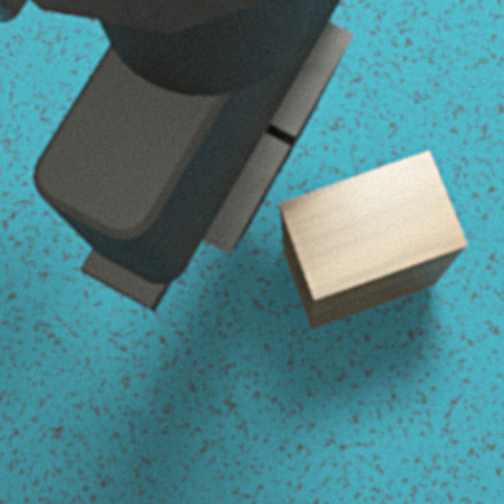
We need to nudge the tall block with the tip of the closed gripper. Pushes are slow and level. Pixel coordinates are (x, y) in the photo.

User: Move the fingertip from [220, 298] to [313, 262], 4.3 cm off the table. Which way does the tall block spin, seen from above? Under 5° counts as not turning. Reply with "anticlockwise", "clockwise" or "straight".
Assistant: straight
